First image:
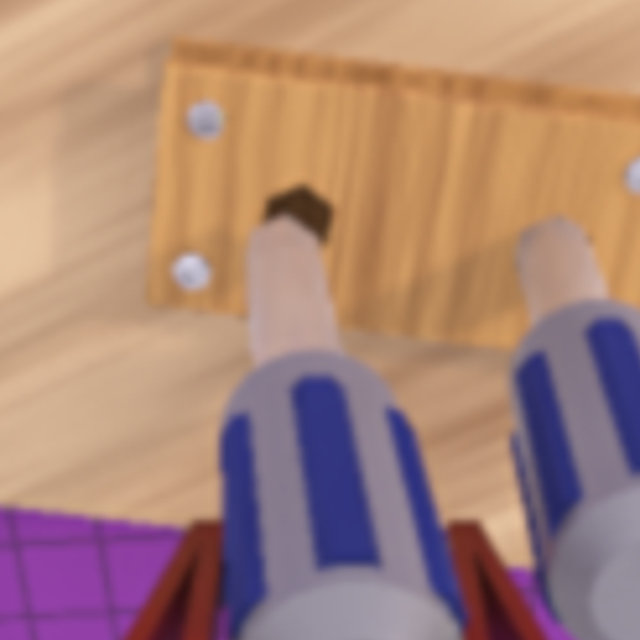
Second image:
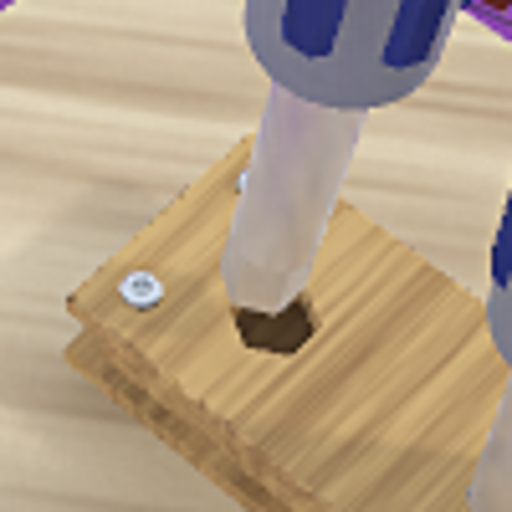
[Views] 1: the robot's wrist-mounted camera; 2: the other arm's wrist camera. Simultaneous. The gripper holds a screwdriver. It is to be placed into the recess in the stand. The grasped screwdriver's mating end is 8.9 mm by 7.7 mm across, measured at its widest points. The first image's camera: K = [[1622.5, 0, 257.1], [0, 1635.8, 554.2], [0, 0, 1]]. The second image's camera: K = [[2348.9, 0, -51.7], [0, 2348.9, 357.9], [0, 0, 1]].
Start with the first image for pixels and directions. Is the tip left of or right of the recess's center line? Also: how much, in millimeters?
1.8 mm left
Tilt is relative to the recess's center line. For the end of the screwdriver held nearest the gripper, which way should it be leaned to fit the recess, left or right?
left
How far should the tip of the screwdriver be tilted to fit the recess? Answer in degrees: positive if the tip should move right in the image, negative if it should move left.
+5°
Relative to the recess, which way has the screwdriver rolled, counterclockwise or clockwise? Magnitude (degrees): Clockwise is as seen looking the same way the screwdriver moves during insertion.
0 deg
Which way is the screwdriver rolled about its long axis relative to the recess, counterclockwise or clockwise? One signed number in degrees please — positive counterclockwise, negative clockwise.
0
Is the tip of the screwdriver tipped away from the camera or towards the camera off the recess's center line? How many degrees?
1 deg towards
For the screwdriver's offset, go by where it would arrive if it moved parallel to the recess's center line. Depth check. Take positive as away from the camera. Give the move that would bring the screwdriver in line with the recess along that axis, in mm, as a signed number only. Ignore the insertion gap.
-1.1
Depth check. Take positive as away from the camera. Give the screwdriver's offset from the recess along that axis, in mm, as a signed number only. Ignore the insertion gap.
+1.1
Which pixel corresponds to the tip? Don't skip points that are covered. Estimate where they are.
(280, 250)
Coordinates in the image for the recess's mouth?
(298, 222)
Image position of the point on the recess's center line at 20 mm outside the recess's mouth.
(294, 285)
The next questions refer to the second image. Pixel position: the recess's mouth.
(275, 317)
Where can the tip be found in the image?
(260, 280)
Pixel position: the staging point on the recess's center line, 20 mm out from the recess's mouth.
(294, 210)
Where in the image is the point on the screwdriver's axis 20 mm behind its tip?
(293, 179)
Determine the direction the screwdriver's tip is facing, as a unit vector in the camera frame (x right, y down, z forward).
[-0.03, 0.44, 0.90]
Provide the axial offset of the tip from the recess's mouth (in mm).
6.8
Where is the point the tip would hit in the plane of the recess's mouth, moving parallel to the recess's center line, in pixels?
(255, 314)
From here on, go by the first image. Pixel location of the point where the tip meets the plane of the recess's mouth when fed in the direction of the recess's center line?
(282, 230)
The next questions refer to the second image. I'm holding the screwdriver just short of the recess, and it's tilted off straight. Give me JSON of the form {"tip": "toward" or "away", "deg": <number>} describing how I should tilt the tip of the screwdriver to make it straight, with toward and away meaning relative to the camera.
{"tip": "toward", "deg": 3}
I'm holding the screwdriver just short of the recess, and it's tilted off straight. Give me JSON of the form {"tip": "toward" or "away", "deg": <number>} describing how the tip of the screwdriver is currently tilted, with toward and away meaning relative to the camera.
{"tip": "away", "deg": 3}
